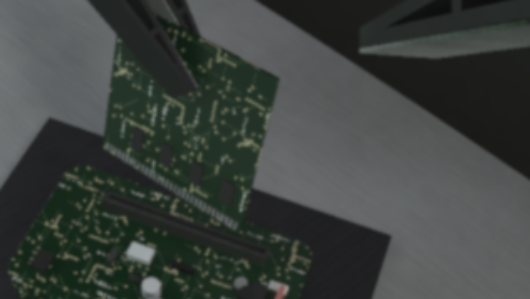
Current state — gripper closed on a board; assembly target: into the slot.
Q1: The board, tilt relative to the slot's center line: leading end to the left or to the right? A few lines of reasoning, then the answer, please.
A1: Leading end at (168, 188)
50 mm back along its center line: (189, 76)
If it were straight, that would be at (172, 96)
The difference has a component of 15.5 px to the right
At about 2.95 px/mm, that's 15.5 / 2.95 = 5.3 mm
Its tail end leans asin(5.3 / 50) = 6° that way, so its leading end points to the left
So: left

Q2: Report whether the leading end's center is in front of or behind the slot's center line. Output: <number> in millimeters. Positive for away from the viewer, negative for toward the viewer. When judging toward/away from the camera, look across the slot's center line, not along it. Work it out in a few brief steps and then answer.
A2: Leading end at (168, 188), slot at (185, 223)
Gap along the axis ≈ 20.1 mm
Pushed straight in, it lands at (167, 219)
Its miss has a component of 3.5 px away from the viewer
Scale that way ≈ 2.06 px/mm
Offset = 3.5 / 2.06 = 1.7 mm
So: 1.7

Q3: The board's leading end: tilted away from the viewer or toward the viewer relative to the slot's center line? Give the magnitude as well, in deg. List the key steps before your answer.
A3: If it were straight, the board would be seen about 38° from end-on
It's seen about 51° from end-on
Its tail end leans 51 - 38 = 13° away from the viewer, so its leading end points toward the viewer
So: toward, 13°

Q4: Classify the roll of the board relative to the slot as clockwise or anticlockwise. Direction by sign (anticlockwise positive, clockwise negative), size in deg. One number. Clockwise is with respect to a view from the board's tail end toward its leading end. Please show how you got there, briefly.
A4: Across its leading end, its midline runs from (106, 148) to (237, 230)
Matched to the slot, that would run from (92, 159) to (248, 217)
So it's rolled about 17° clockwise
So: -17

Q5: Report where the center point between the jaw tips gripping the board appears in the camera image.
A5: (193, 85)

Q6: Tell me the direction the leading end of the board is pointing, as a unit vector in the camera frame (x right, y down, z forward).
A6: [-0.20, 0.79, 0.58]

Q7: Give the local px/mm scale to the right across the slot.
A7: 2.5
